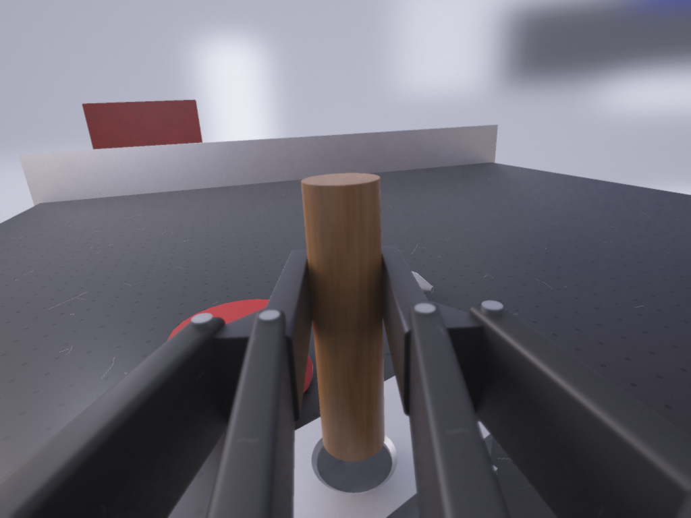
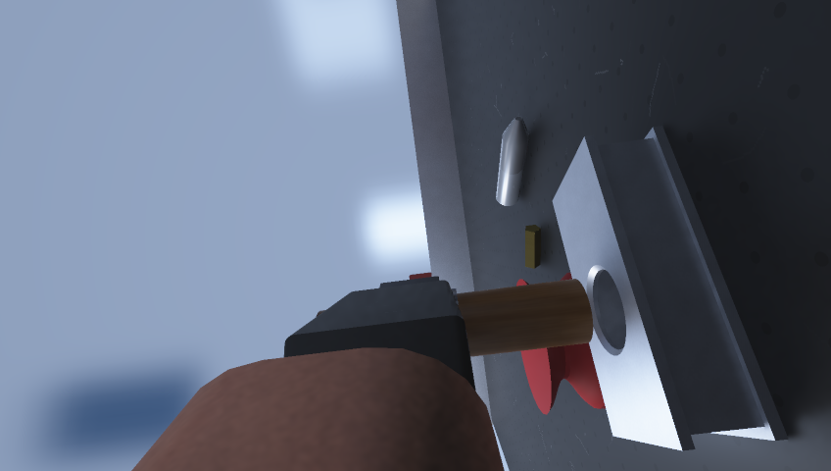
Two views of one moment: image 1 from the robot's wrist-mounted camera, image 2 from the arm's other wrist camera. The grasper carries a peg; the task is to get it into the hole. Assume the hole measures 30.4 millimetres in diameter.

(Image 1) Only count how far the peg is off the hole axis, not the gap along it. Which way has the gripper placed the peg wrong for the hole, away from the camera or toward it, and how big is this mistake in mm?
Away from the camera, 1 mm.
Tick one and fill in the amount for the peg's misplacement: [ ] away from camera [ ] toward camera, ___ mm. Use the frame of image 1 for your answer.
Away from camera, 1 mm
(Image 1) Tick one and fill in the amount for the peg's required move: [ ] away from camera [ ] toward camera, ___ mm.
Toward camera, 1 mm
